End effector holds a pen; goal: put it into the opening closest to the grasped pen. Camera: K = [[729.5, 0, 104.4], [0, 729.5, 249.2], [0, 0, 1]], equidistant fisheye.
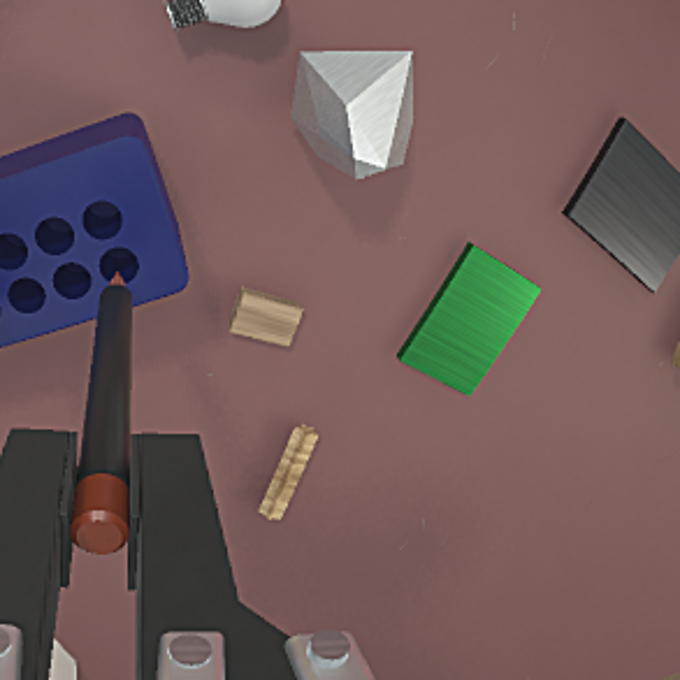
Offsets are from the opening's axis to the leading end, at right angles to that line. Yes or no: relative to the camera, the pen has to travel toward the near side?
No
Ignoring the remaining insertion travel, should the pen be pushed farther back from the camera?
Yes.
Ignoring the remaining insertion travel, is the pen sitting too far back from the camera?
No.
